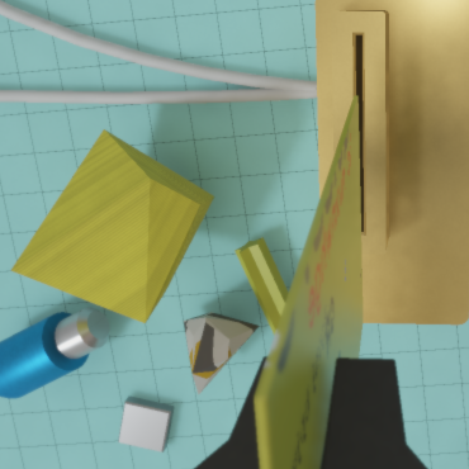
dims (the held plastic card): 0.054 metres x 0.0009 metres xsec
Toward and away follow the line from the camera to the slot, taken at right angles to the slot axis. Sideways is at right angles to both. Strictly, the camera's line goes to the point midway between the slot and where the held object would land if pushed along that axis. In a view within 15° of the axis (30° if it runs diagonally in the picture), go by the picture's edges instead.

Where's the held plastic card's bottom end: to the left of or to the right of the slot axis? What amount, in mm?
7.9 mm right
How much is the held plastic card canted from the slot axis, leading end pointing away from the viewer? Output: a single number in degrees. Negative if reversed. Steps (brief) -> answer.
If it were straight, the held plastic card would be seen about 21° from end-on
It's seen about 26° from end-on
Its rear end leans 26 - 21 = 5° away from the viewer, so its leading end points toward the viewer
Answer: -5
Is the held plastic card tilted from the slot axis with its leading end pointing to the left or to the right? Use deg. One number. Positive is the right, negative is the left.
-5
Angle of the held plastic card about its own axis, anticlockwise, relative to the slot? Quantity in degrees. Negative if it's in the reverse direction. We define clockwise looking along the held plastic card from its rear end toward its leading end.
0
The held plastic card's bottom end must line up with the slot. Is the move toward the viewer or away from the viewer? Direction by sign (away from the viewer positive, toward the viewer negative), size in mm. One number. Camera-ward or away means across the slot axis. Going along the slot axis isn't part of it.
-7.1
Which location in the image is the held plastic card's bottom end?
[358, 213]
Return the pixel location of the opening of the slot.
[359, 136]
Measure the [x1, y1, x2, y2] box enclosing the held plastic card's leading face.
[354, 101, 363, 314]
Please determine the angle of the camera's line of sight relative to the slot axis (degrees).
15
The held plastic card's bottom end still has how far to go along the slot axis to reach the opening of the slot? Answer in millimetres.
Unclear when looking along the axis: about 21 to 39 mm. A look from the side would settle it.
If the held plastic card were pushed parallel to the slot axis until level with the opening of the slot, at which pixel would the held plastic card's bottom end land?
[374, 171]
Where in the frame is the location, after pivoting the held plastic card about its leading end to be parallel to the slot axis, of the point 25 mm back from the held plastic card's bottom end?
[340, 261]
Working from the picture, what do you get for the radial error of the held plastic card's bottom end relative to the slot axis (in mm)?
10.6
